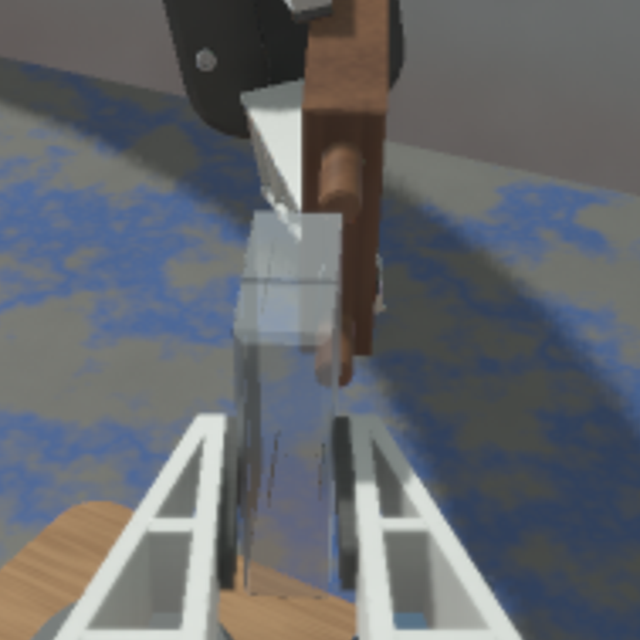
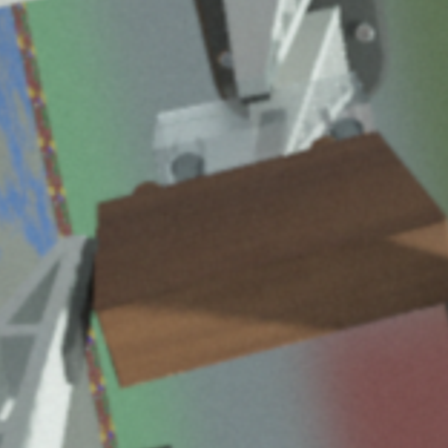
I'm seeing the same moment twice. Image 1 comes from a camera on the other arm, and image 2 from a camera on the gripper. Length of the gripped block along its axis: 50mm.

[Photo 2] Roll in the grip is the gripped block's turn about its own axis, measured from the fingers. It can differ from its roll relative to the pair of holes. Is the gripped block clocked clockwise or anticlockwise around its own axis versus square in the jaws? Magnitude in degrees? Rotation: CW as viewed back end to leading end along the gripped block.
Anticlockwise, 11.4°
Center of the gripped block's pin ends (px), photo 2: (236, 173)
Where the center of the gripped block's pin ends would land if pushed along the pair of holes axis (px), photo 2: (233, 139)
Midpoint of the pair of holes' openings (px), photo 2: (266, 152)
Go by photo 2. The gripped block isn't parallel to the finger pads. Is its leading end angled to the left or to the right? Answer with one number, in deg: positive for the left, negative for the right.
+7.3
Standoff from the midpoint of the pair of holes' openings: 19 mm
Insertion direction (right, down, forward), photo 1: [-0.08, 0.66, -0.75]
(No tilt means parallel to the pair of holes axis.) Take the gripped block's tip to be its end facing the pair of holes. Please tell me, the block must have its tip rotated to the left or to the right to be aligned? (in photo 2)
To the right.
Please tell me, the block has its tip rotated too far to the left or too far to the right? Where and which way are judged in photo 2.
Too far to the left.
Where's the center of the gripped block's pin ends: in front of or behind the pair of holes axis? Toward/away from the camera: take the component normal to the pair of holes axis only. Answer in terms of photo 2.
In front
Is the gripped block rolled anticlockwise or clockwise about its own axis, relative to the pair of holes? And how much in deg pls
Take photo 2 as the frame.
Anticlockwise, 0.9°
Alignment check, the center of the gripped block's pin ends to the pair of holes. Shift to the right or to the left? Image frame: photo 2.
Right
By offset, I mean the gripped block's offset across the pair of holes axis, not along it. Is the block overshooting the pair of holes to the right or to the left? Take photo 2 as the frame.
left
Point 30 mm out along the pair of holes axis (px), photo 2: (276, 211)
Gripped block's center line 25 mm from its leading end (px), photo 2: (255, 229)
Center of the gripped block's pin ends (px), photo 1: (336, 298)
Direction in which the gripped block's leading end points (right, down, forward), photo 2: [-0.13, -0.39, 0.91]
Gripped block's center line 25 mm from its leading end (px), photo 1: (341, 193)
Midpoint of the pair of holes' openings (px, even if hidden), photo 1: (299, 350)
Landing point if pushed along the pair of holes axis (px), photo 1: (329, 385)
